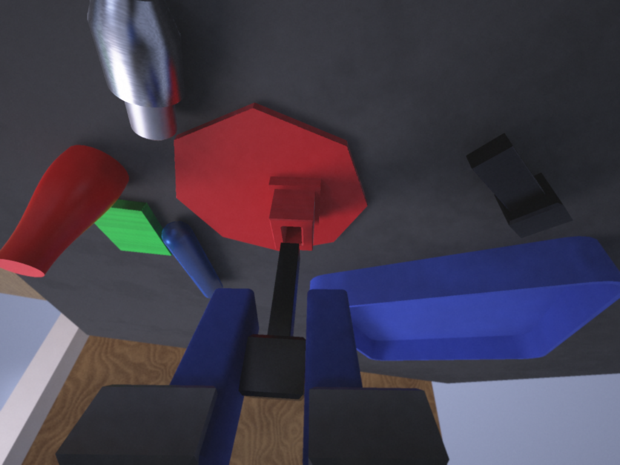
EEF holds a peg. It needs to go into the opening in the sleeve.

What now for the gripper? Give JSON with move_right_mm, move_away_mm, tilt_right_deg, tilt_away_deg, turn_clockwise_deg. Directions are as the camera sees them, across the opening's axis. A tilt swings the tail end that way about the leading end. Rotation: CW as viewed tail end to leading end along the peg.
{"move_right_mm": 0.0, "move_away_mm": 0.0, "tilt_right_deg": 0, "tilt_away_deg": 0, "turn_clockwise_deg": 0}
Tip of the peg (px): (290, 251)
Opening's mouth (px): (292, 236)
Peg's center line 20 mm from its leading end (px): (284, 305)
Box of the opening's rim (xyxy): [282, 227, 301, 245]
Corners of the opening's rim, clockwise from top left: (282, 227), (301, 228), (301, 245), (284, 244)
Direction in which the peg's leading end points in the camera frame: [0.06, -0.82, 0.57]
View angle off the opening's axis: 56°
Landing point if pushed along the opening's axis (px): (292, 236)
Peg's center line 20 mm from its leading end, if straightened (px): (284, 305)
